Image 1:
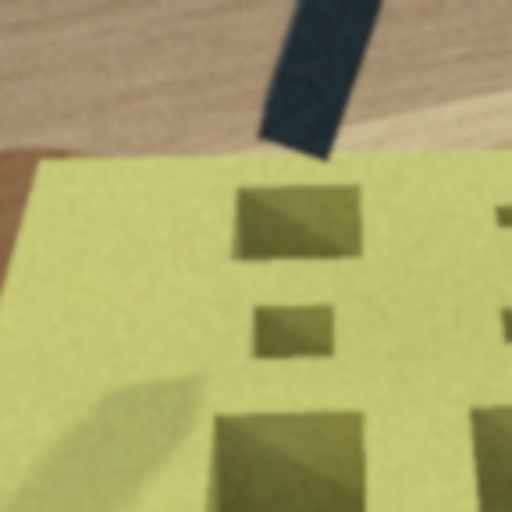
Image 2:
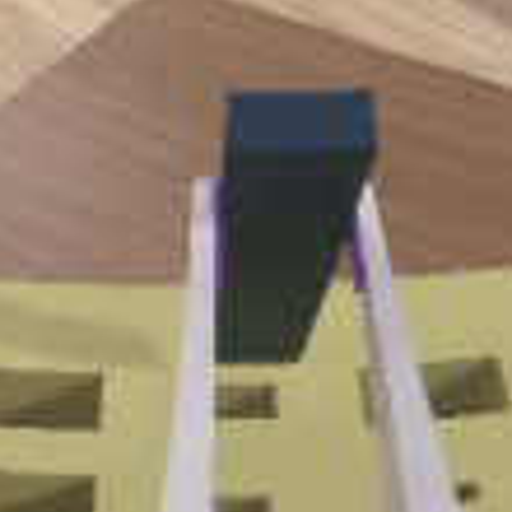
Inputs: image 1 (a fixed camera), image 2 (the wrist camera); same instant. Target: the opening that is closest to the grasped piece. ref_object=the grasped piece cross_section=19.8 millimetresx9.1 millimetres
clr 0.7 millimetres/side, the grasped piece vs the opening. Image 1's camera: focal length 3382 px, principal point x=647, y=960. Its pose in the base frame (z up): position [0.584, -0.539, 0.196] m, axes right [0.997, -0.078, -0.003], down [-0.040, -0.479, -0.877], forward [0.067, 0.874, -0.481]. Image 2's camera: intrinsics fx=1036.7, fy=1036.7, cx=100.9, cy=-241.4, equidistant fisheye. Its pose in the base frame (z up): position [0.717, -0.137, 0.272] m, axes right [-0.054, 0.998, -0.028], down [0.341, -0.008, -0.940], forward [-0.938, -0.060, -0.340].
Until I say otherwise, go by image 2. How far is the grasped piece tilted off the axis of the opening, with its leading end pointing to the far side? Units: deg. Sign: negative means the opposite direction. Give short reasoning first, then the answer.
Leading end at x=253, y=345
50 mm back along its center line: x=271, y=268
If it were straight, that would be at x=270, y=186
The difference has a component of 69.1 px to the near side
At about 3.81 px/mm, that's 69.1 / 3.81 = 18.1 mm
Its top leans asin(18.1 / 50) = 21° that way, so its leading end points to the far side
Answer: +21
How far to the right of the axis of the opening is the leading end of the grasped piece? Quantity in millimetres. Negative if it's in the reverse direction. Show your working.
Leading end at x=253, y=345, opening at x=232, y=402
Gap along the axis ≈ 25.0 mm
Pushed straight in, it lands at x=246, y=407
Its miss has a component of 14.7 px right
Scale that way ≈ 4.27 px/mm
Offset = 14.7 / 4.27 = 3.4 mm
Answer: +3.4
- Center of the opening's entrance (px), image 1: x=292, y=331
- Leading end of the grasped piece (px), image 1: x=295, y=128
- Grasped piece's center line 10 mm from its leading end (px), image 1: x=321, y=53
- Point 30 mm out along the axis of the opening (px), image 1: x=280, y=95
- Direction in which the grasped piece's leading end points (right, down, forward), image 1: [-0.36, 0.82, 0.44]
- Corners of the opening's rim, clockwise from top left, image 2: x=187, y=385, x=276, y=383, x=279, y=418, x=187, y=420
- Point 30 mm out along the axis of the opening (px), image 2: x=239, y=326
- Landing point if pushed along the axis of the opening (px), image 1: x=305, y=322
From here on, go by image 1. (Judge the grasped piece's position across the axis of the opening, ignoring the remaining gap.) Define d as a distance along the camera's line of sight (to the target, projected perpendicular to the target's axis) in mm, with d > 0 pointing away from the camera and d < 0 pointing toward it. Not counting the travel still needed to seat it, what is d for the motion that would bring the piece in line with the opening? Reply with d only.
-3.2
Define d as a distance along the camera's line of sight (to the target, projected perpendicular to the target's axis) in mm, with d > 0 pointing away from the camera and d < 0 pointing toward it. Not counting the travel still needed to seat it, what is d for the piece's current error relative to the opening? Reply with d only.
3.2
